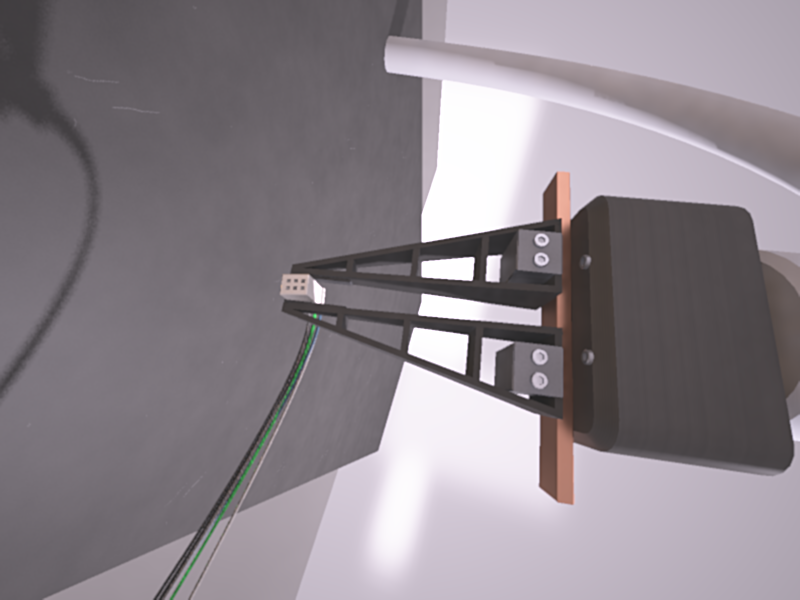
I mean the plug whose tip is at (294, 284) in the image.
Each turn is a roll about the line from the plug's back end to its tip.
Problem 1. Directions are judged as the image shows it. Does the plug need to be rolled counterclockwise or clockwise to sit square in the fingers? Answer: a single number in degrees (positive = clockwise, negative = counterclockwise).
6
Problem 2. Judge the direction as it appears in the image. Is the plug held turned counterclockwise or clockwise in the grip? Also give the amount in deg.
6 deg counterclockwise
